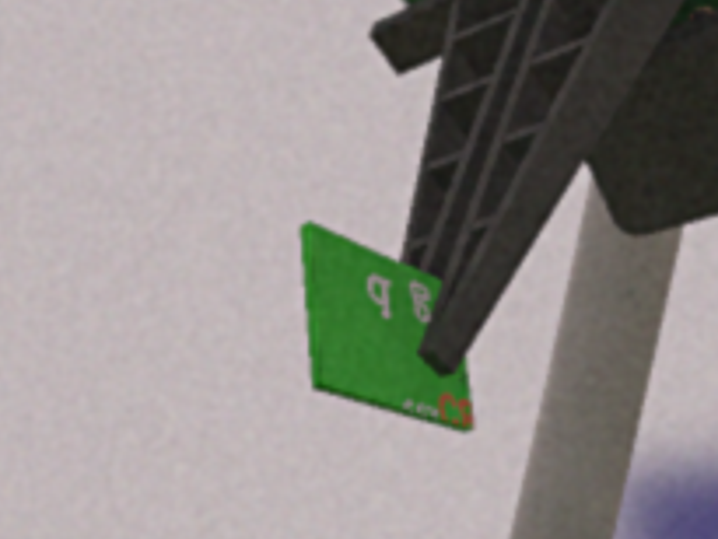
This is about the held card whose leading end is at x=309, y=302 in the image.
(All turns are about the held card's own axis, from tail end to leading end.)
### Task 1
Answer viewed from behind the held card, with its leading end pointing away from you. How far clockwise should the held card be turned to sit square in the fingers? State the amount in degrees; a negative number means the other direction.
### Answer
-9.4
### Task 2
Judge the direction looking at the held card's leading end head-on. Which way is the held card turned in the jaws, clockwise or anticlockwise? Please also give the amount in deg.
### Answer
Anticlockwise, 9.4°
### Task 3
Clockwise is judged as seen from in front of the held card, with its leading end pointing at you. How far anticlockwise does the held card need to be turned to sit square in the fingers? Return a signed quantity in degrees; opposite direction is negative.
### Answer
-9.4
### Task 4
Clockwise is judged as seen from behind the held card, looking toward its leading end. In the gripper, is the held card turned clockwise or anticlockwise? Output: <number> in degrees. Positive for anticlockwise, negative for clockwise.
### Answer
-9.4
